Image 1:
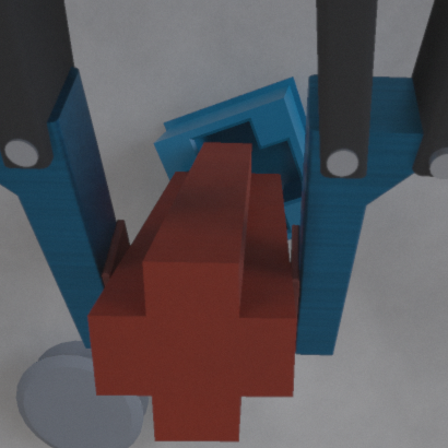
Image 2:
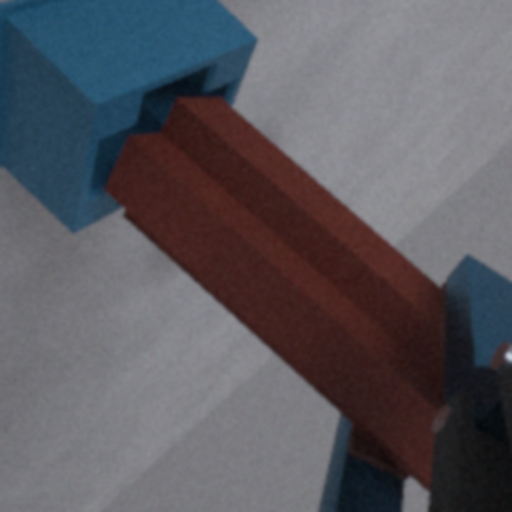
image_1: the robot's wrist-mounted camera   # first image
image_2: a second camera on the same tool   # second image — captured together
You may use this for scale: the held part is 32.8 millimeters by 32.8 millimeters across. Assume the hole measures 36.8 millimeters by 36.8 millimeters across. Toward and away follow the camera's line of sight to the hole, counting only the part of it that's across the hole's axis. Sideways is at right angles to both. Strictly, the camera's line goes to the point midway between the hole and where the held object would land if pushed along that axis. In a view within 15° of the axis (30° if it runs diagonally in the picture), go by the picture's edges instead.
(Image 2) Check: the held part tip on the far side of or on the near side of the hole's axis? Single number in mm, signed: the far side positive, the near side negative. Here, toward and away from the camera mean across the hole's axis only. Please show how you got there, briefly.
Image 2: tip at [171, 156], hole at [165, 137]
Image 1: tip at [228, 195], hole at [242, 187]
Let g be the gap along the axis, d the offset away from image 2's camera, and s the offset downward in image 2
s ≈ 2.2 mm
In image 2 it looks 3.9 mm out along the axis: 0.92 g + 0.39 d = 3.9
In image 1 it looks 4.4 mm out along the axis: 0.33 g + 0.93 d - 0.16 s = 4.4
Solving: g = 2.4 mm, d = 4.2 mm
Answer: 4.2
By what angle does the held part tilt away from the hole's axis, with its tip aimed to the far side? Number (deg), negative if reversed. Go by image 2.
7
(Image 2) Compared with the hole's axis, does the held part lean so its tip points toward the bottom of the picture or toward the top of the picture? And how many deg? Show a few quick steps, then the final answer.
Tip at [171, 156]
50 mm back along its center line: [330, 297]
If it were straight, that would be at [326, 307]
The difference has a component of 9.7 px toward the top of the picture
At about 4.41 px/mm, that's 9.7 / 4.41 = 2.2 mm
Its tail end leans asin(2.2 / 50) = 3° that way, so its tip points toward the bottom of the picture
Answer: 3° down
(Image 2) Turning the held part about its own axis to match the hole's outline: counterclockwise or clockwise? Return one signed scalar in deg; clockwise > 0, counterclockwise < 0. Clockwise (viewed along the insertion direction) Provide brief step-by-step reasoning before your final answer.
Across its tip, its midline runs from [145, 211] to [199, 97]
Matched to the hole, that would run from [164, 204] to [179, 102]
So it's rolled about 21° clockwise
Answer: -21
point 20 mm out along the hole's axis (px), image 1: [232, 207]
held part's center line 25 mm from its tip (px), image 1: [223, 217]
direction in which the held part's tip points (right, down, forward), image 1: [-0.03, -0.42, 0.91]
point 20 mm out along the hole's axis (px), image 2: [229, 199]
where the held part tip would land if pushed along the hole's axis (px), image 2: [163, 149]
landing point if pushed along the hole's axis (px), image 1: [229, 193]
